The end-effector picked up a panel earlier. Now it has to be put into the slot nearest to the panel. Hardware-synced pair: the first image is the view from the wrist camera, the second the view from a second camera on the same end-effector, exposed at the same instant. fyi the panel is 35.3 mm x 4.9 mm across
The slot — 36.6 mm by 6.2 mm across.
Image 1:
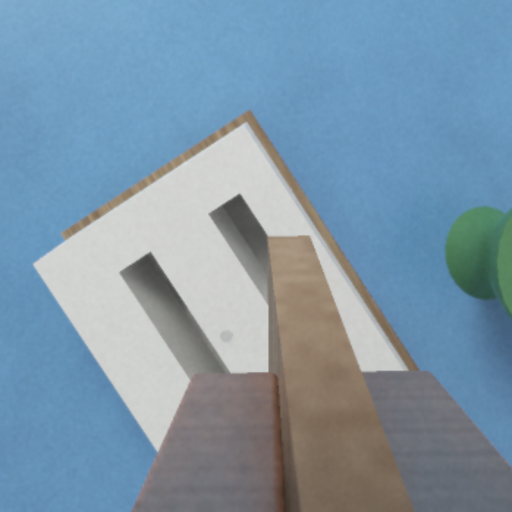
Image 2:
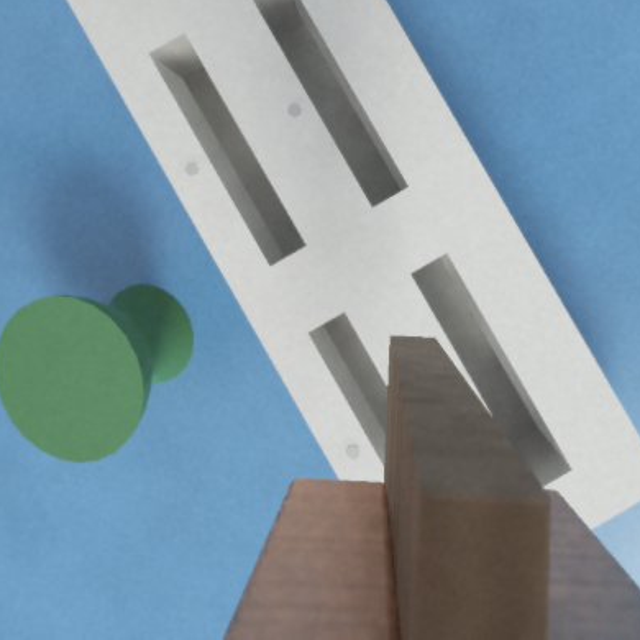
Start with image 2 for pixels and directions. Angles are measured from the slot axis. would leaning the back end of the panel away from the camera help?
yes
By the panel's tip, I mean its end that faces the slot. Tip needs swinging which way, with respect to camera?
Toward the camera.
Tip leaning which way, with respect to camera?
Away from the camera.
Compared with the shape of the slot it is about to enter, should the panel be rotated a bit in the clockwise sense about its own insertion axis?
No
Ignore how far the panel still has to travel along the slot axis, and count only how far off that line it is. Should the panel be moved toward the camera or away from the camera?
away from the camera
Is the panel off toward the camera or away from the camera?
toward the camera
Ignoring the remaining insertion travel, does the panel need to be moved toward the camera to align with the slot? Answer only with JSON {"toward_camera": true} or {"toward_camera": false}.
{"toward_camera": false}
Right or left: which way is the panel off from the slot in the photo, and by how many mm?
Right, 1.0 mm
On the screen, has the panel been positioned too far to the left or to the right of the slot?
It has been positioned too far to the right.
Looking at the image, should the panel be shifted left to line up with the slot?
Yes
